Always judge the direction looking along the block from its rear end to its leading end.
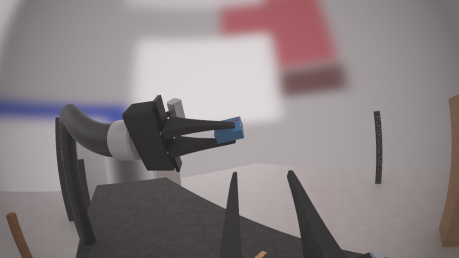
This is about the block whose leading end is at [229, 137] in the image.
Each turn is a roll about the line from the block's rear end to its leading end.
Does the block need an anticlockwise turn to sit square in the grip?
Yes
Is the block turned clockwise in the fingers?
Yes
